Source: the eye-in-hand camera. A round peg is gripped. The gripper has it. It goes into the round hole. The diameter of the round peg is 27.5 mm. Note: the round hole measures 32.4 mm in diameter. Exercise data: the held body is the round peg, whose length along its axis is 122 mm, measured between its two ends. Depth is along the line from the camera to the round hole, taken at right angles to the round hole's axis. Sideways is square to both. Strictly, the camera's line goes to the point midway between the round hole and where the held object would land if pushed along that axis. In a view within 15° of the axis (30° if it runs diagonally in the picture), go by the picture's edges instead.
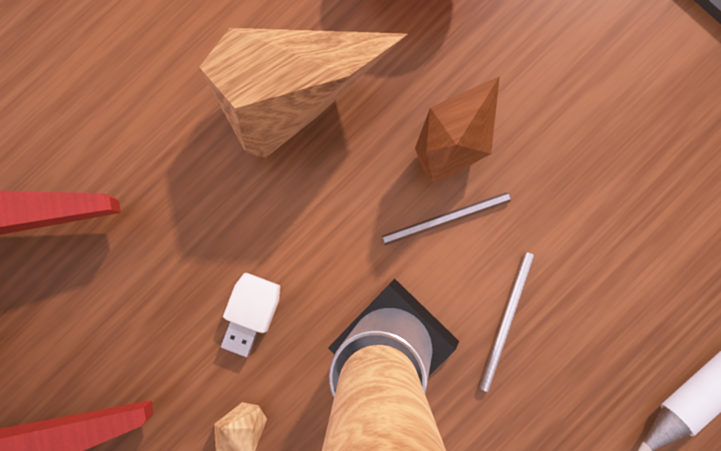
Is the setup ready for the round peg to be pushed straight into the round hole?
Not yet. Swing the round peg's tail end 6° left and 9° farther from the camera, pivoting on its tip. Then guide it straight in.
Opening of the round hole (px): (376,380)
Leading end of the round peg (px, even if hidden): (378,384)
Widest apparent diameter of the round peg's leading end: 71 px
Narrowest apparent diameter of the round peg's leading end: 70 px
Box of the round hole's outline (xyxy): [332, 335, 422, 424]
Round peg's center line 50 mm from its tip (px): (381,428)
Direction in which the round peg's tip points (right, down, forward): [0.02, 0.03, 1.00]
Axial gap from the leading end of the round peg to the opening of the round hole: 7 mm
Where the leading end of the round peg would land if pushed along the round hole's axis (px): (381,378)
